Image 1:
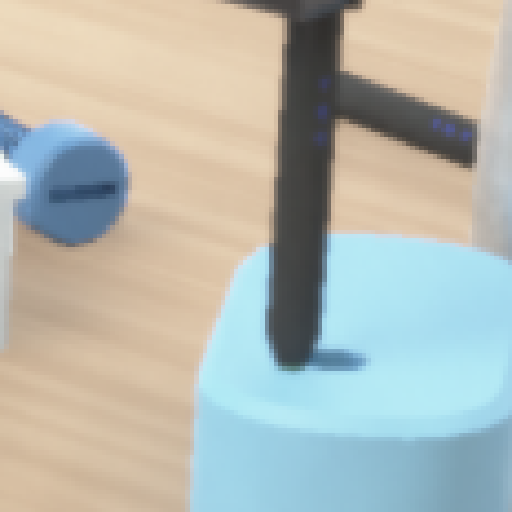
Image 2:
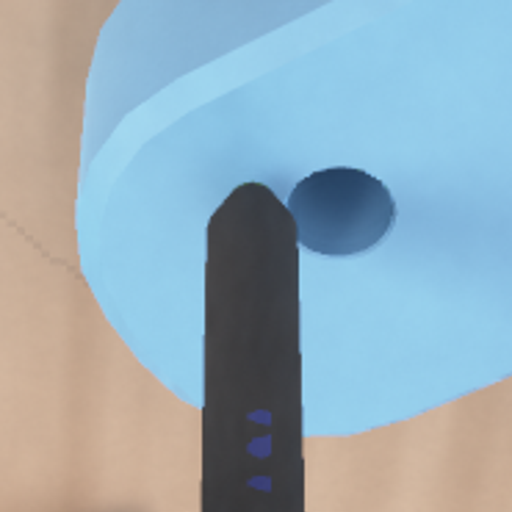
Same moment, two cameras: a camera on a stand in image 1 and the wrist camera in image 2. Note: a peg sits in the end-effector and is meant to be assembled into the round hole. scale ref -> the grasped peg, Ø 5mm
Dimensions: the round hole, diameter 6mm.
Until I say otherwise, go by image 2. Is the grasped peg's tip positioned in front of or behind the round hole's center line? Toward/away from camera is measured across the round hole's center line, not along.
in front

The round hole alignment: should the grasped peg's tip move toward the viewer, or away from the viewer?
away

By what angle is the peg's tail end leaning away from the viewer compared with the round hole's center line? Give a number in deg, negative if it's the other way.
0

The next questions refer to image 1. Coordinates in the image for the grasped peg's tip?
[290, 367]

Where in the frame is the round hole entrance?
[332, 359]

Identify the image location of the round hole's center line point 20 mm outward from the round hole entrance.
[348, 136]

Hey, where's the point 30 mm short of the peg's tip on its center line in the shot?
[314, 29]

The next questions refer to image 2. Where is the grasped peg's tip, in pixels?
[251, 201]

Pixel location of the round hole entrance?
[339, 214]

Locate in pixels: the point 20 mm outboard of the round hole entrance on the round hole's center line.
[350, 453]

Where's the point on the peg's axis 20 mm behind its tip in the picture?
[252, 439]

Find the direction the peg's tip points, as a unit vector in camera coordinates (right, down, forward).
[0.02, -0.72, 0.70]

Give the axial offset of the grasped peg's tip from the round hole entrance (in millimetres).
0.2 mm

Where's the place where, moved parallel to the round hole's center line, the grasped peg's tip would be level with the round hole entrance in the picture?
[251, 199]

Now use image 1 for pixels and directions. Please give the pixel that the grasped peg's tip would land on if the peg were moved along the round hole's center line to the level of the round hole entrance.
[290, 369]

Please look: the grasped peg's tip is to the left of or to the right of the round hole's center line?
left

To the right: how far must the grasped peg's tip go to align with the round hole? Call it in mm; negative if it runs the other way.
3.6
